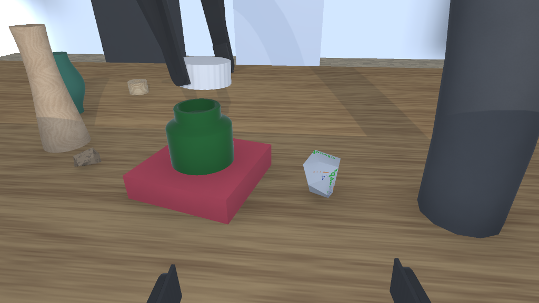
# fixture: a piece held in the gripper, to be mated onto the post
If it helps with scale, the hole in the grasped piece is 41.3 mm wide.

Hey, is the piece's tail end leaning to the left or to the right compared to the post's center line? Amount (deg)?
3° right
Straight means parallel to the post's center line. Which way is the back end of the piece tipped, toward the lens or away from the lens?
Away from the lens
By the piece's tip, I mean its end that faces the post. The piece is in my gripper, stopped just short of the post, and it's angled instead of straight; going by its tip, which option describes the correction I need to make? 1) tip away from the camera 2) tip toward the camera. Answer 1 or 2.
1
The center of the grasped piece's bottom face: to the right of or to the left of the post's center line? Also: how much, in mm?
9 mm right
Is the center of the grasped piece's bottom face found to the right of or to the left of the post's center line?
right
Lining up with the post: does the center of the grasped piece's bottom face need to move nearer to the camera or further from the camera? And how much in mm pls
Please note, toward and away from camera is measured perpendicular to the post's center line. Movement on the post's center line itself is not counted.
Hard to tell from this view: probably between 14 mm nearer and 3 mm nearer. I'd look again from closer, or from another side.
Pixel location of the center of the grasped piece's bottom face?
(204, 83)
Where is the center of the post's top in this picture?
(197, 105)
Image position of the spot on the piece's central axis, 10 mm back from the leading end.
(204, 71)
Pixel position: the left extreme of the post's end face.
(174, 107)
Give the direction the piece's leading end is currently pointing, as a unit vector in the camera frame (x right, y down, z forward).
[-0.03, 0.90, 0.43]
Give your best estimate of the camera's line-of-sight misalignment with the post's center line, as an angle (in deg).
71
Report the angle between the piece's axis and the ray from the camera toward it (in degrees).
77
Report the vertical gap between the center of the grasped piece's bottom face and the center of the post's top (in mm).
15
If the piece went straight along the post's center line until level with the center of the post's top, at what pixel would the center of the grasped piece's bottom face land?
(206, 100)
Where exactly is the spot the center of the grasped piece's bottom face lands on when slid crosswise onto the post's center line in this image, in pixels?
(194, 87)
